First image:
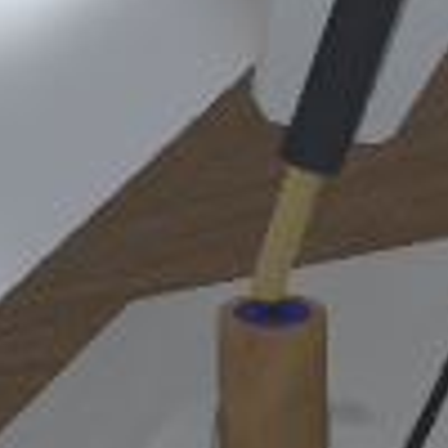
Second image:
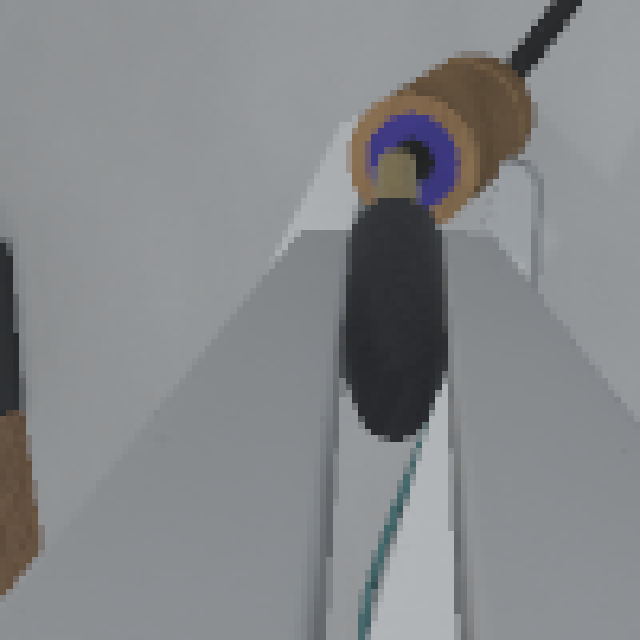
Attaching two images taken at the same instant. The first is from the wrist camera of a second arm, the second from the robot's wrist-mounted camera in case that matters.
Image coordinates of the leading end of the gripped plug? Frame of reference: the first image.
(264, 297)

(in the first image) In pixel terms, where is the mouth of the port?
(272, 312)

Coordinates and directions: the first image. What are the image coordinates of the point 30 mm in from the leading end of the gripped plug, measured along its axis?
(342, 64)

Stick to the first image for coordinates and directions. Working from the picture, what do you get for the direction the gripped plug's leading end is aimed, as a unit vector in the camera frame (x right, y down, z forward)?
[-0.30, 0.91, 0.28]

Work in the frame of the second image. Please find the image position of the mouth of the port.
(412, 161)

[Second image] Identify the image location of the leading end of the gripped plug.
(396, 166)

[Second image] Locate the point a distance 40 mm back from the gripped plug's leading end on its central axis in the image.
(394, 356)

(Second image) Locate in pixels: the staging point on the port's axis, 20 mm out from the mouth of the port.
(351, 208)

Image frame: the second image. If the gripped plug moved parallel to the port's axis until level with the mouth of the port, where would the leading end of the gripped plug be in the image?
(402, 161)

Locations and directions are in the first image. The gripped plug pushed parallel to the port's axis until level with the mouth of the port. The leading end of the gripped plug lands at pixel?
(264, 313)

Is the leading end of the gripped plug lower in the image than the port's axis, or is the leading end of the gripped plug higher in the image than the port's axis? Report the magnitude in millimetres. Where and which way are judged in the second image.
0 mm

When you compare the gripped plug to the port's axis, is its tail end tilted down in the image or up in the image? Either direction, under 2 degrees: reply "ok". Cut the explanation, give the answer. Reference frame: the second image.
down

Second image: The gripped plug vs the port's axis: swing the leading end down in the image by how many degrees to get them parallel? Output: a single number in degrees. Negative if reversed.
8

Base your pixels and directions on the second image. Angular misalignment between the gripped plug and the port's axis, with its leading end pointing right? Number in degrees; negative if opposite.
-16

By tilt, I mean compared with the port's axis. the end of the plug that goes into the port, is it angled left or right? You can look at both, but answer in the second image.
left

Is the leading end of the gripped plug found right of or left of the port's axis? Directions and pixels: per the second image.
left

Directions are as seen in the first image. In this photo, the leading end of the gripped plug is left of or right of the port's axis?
left

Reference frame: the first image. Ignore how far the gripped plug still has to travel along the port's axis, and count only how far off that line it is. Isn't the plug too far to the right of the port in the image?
No

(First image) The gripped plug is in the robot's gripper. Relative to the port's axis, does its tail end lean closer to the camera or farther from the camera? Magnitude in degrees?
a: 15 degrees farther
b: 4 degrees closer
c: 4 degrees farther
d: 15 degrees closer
b

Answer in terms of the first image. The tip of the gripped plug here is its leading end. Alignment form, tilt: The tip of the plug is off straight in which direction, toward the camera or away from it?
The tip is off straight by 4° away from the camera.
